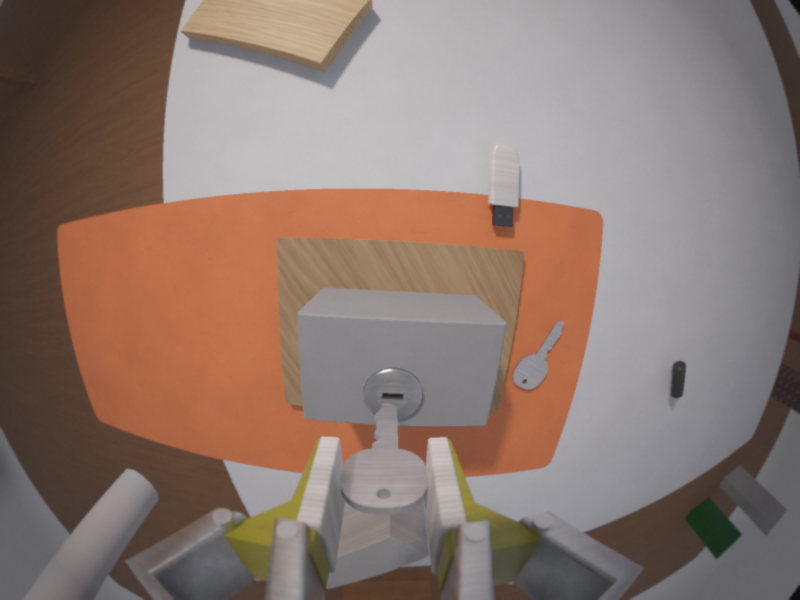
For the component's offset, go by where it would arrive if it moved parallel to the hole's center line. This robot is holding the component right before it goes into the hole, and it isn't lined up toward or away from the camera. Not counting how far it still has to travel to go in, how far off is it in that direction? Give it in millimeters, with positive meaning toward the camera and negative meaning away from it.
+2.2 mm
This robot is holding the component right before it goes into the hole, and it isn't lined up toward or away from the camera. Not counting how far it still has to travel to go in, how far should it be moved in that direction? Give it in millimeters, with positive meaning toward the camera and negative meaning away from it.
-2.2 mm
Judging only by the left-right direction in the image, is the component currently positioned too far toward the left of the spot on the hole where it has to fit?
Yes
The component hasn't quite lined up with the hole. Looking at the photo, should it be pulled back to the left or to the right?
It should be pulled back to the right.
